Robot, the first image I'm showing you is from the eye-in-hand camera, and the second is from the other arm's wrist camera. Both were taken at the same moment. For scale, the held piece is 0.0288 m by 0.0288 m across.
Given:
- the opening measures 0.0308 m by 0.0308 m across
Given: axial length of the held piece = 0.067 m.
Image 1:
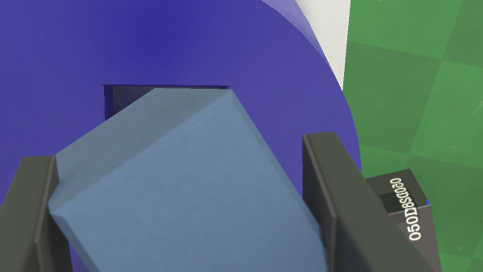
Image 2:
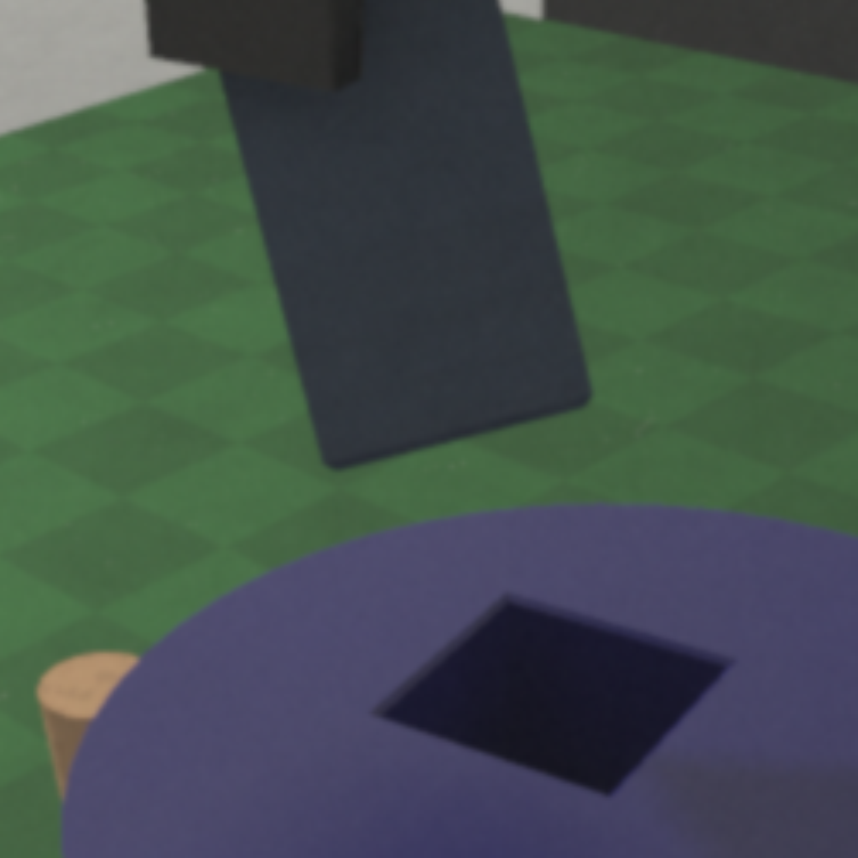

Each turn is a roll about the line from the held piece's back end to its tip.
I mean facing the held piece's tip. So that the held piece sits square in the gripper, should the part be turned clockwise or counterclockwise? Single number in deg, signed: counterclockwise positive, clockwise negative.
29

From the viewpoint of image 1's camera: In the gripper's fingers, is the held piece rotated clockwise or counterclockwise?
Counterclockwise

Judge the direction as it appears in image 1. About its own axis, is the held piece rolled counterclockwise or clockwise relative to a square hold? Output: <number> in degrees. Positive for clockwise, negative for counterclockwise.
-29
